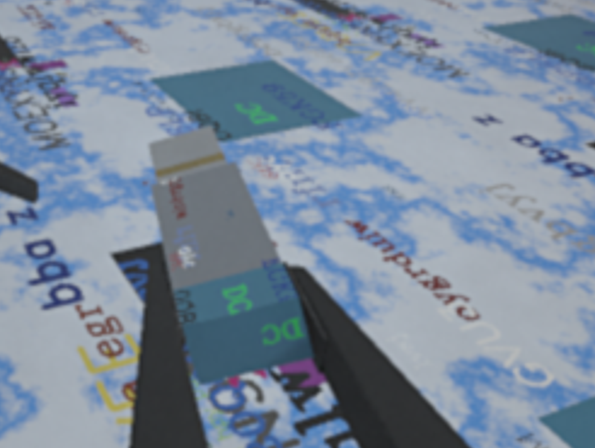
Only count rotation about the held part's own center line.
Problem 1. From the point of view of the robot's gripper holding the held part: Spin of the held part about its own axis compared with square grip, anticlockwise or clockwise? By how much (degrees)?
18° anticlockwise
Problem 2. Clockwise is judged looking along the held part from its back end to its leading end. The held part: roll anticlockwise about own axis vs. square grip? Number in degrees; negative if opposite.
+18
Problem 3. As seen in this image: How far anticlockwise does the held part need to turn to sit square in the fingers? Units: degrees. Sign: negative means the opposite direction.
-18
